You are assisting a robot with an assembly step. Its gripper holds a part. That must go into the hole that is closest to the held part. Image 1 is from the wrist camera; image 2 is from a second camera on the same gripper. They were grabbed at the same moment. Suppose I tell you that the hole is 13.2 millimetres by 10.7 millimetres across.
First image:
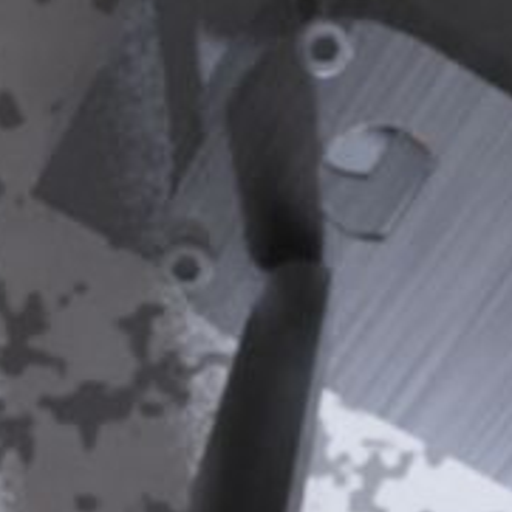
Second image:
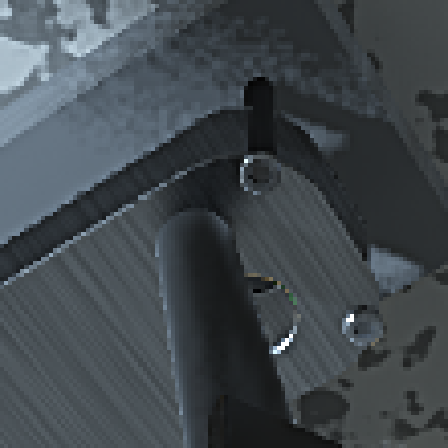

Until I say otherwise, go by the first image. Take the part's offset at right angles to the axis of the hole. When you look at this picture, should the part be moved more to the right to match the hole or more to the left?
right

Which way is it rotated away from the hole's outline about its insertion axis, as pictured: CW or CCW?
CCW

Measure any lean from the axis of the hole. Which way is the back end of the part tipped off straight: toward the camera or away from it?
The back end is tipped toward the camera.

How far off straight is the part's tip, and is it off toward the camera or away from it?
5°, away from the camera

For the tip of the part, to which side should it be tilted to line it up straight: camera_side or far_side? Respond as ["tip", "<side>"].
["tip", "camera_side"]

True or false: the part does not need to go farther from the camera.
True

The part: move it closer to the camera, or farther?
Closer

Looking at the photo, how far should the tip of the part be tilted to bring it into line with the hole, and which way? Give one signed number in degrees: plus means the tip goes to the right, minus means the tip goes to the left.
-6°

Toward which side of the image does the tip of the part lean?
Right

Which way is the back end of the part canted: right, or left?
It's canted left.
